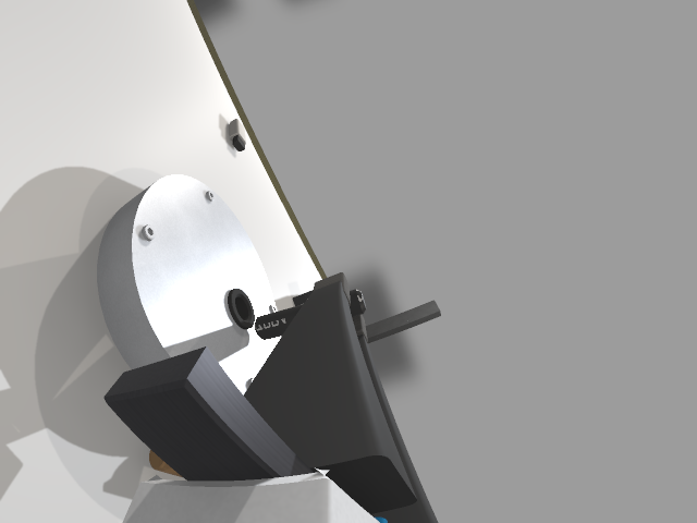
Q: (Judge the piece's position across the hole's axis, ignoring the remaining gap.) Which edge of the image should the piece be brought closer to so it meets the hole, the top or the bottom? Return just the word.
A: top

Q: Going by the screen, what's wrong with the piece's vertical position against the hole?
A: It's low

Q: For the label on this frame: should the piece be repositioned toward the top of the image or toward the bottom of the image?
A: Top

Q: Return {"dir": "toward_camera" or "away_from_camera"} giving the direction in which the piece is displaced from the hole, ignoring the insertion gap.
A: {"dir": "away_from_camera"}

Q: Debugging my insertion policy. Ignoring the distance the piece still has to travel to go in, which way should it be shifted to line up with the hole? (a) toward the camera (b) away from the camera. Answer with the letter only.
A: a

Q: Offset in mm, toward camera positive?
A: -4 mm

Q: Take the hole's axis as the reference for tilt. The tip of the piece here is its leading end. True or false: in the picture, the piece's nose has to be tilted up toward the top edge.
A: False
